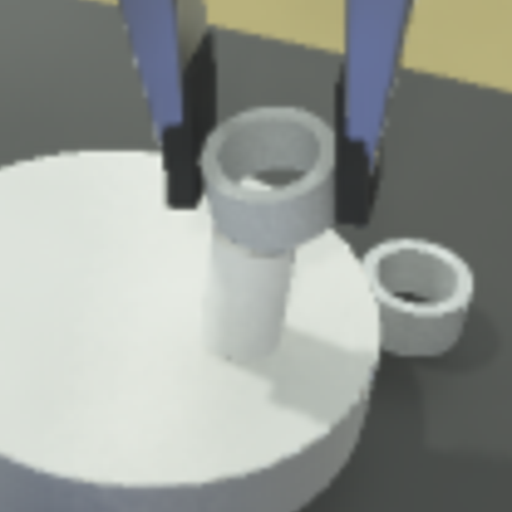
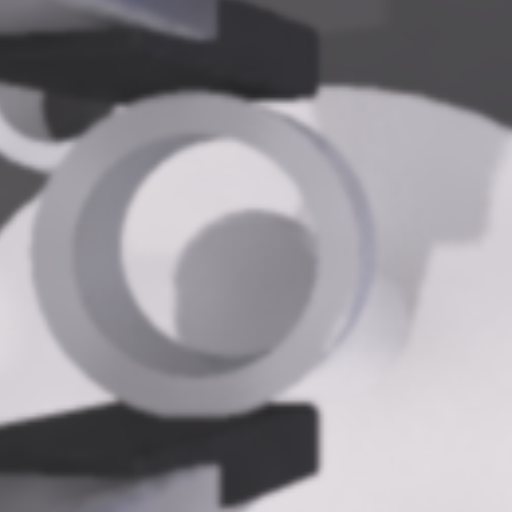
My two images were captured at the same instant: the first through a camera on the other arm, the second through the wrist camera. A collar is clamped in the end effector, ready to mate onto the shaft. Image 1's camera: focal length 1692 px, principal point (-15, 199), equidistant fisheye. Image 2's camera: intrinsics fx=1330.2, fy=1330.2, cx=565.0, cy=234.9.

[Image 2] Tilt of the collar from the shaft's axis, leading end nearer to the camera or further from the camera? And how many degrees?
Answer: 13° further

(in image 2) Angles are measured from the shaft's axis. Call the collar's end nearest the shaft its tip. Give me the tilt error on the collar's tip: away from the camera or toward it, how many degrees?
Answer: Away from the camera, 13°

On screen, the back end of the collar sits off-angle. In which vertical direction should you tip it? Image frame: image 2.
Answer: Up

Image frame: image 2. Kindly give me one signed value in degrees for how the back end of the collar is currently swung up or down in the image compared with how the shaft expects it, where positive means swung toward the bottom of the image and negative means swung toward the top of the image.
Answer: +8°
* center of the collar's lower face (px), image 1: (276, 202)
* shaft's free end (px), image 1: (256, 226)
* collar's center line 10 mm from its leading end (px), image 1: (271, 167)
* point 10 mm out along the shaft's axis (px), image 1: (262, 188)
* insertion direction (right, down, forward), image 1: [-0.02, 0.78, 0.62]
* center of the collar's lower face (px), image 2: (231, 248)
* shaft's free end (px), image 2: (245, 295)
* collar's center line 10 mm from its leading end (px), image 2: (206, 253)
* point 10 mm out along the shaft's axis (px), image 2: (206, 282)
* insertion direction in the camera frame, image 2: [0.13, 0.16, 0.98]
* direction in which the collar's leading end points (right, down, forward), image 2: [-0.04, -0.04, 1.00]
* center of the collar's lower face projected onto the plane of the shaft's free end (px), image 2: (262, 260)
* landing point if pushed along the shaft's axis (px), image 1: (271, 234)

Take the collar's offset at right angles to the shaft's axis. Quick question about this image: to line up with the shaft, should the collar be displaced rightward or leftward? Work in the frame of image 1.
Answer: It should be displaced leftward.

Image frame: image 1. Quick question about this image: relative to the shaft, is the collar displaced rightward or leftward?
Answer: It's displaced rightward.
